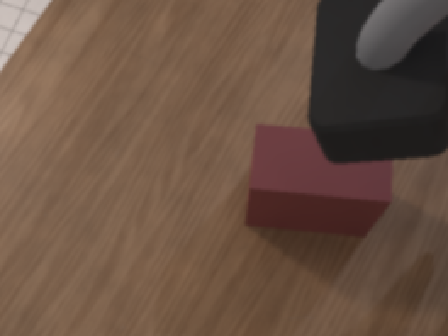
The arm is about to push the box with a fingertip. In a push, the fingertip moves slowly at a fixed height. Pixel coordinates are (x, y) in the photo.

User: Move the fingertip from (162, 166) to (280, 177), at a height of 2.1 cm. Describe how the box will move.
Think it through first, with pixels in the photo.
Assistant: In the photo, it goes mostly right.
The center of mass is at (314, 184).
The push's line passes through the center of mass.
Pushing right, through the center of mass, slides it with almost no turn.
Answer: It slides along with almost no turn.
